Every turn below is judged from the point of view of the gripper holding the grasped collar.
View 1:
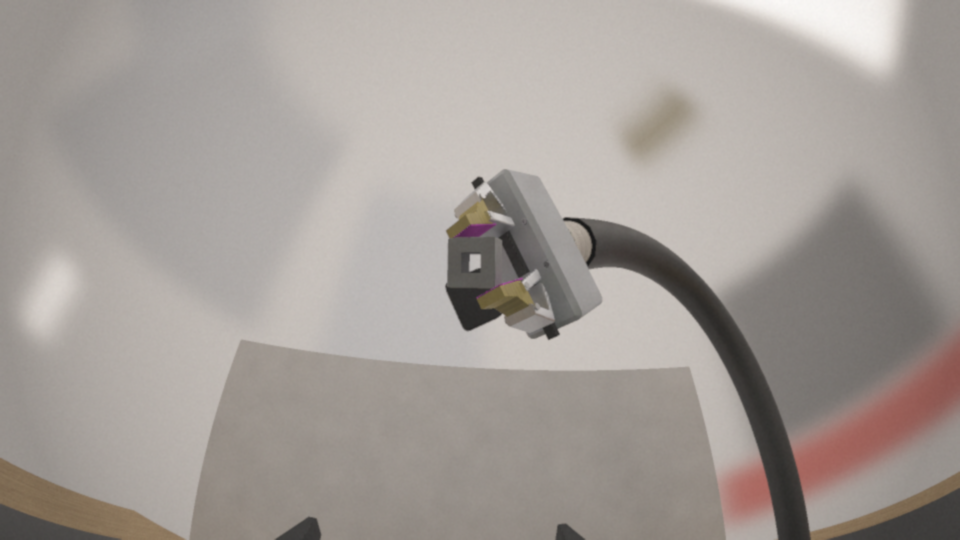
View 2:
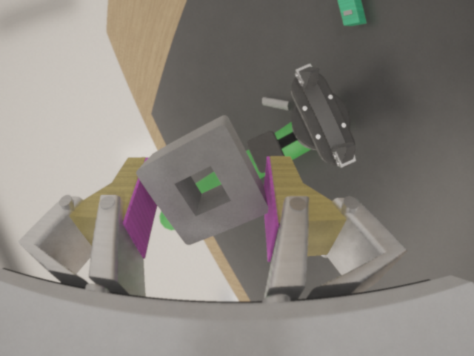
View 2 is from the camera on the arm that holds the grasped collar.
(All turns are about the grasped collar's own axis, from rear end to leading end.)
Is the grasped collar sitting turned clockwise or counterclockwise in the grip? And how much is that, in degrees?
counterclockwise, 27°
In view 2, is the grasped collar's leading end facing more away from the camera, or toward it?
away
